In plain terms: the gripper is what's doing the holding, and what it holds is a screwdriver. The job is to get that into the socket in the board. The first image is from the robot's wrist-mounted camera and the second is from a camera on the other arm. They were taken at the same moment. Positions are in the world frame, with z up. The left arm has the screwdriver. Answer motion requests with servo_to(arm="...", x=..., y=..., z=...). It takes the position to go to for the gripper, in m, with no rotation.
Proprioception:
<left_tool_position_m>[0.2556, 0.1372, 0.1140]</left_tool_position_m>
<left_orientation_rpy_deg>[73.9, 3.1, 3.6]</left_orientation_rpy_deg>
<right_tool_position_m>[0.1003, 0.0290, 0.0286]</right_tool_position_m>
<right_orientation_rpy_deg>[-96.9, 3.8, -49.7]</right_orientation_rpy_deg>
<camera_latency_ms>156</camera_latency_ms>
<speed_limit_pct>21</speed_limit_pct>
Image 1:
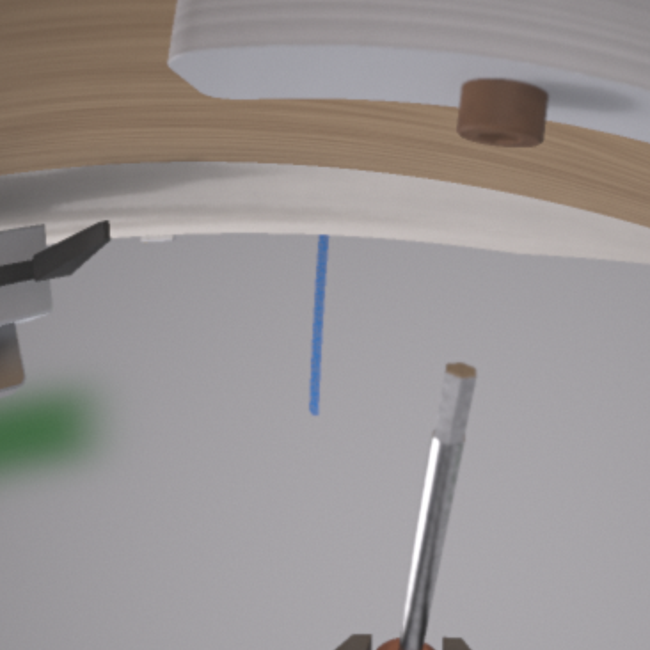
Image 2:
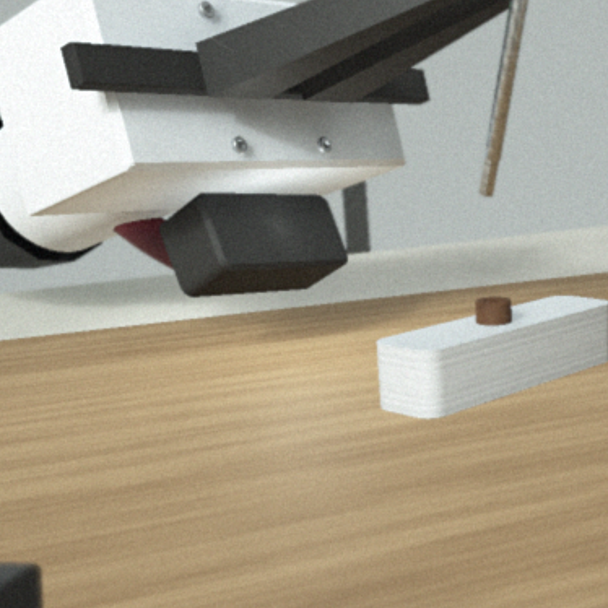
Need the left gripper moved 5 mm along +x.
servo_to(arm="left", x=0.2606, y=0.1372, z=0.1140)
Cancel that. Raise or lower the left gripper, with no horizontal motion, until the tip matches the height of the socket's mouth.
servo_to(arm="left", x=0.2556, y=0.1372, z=0.0847)
